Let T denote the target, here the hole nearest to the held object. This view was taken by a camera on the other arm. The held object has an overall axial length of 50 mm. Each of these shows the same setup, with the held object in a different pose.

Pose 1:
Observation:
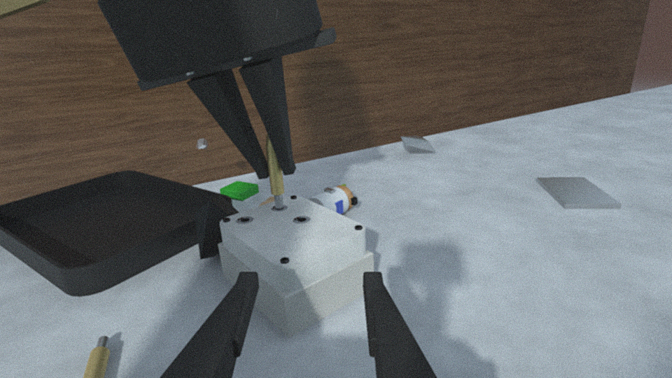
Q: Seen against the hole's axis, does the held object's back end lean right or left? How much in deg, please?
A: 0°
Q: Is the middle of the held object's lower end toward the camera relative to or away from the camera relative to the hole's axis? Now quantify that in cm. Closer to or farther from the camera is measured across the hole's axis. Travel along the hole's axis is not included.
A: Toward, 0.02 cm
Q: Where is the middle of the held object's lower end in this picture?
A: x=279, y=208
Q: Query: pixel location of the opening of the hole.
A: x=279, y=208
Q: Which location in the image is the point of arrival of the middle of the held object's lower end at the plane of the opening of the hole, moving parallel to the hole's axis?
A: x=279, y=208

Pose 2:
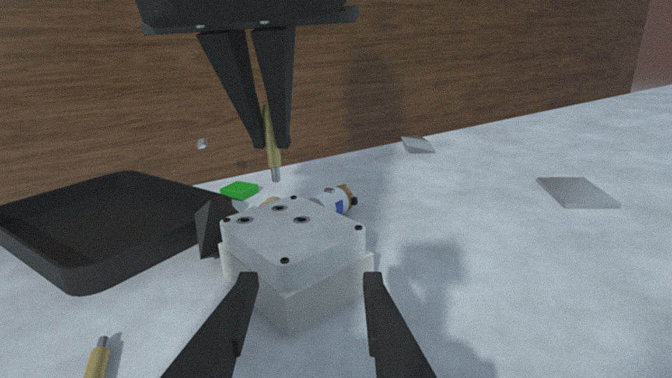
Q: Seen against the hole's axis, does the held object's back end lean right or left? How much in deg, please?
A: 0°
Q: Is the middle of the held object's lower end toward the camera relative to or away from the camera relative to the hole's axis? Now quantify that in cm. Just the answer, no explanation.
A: Toward, 0.01 cm
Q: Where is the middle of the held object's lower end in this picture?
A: x=276, y=181
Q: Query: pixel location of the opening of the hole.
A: x=279, y=208
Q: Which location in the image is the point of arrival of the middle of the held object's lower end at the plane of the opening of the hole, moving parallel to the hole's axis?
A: x=279, y=208

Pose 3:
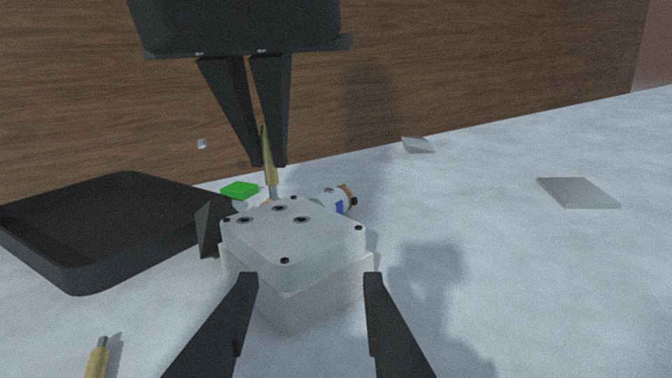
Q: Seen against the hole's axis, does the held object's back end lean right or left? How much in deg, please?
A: 0°
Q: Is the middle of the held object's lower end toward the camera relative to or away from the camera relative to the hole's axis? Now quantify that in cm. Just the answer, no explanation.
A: Away, 0.14 cm
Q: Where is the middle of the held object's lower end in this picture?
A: x=274, y=198
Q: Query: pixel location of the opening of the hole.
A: x=279, y=208
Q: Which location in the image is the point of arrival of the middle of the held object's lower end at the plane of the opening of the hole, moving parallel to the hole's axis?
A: x=275, y=207

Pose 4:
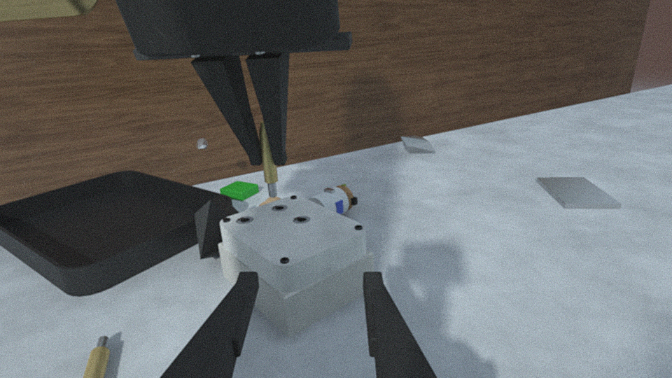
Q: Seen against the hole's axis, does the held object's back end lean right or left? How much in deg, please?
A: 0°
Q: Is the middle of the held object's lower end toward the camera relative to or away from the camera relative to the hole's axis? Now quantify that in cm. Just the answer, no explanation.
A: Away, 0.16 cm
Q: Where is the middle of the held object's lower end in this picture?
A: x=273, y=196
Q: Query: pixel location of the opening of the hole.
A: x=279, y=208
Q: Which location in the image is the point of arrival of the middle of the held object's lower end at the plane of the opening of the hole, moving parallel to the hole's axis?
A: x=274, y=207

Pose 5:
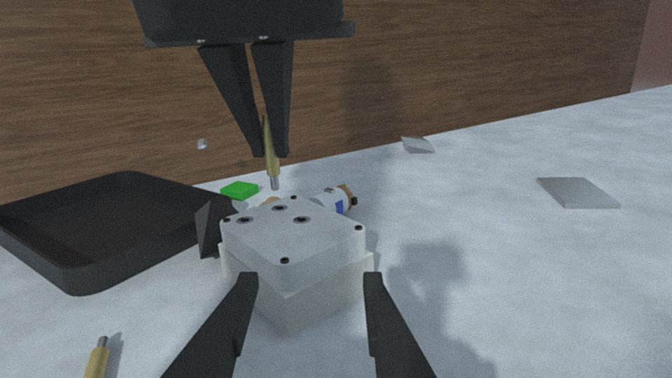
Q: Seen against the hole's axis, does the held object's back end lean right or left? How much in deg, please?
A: 0°
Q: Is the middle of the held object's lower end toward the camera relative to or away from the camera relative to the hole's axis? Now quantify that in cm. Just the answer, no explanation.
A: Away, 0.27 cm
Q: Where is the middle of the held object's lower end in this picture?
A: x=275, y=189
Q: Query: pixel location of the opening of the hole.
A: x=279, y=208
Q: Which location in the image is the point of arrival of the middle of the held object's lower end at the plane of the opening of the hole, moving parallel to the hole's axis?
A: x=277, y=206

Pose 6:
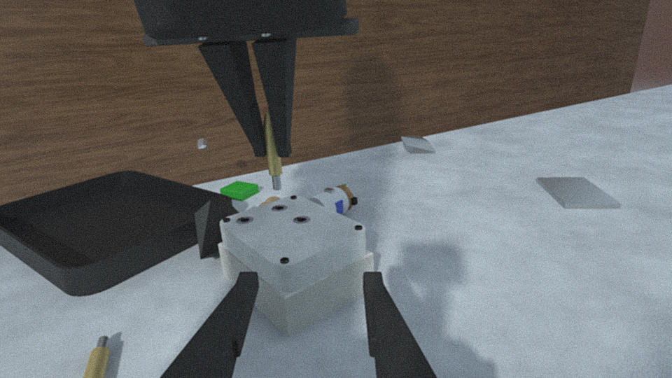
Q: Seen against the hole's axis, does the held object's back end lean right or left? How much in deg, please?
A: 0°
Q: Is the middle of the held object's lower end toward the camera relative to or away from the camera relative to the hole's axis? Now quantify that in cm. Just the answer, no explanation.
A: 0.00 cm
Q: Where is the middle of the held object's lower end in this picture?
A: x=277, y=189
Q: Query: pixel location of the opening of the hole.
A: x=279, y=208
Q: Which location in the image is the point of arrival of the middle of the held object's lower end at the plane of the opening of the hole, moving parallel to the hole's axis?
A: x=279, y=208

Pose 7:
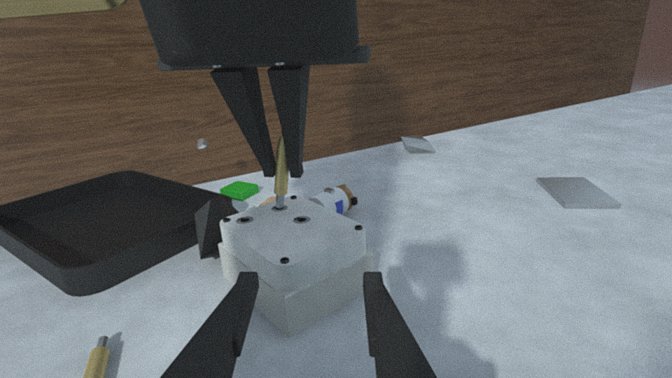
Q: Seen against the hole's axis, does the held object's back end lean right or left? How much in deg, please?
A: Right, 9°
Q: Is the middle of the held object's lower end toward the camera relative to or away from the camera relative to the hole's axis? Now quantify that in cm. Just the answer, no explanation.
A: Away, 0.01 cm
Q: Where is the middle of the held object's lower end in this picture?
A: x=279, y=207
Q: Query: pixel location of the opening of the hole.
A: x=279, y=208
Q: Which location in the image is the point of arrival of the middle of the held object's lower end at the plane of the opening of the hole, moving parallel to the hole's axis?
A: x=279, y=208

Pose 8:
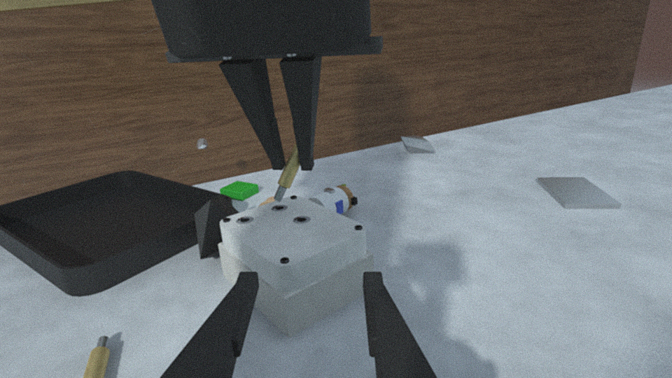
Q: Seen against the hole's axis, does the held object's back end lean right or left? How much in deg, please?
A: Right, 29°
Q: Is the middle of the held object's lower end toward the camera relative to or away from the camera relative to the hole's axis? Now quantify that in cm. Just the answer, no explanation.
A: Toward, 0.54 cm
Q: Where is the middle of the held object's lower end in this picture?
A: x=276, y=200
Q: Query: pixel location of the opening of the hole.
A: x=279, y=208
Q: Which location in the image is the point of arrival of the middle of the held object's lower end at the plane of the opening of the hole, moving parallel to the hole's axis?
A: x=278, y=211
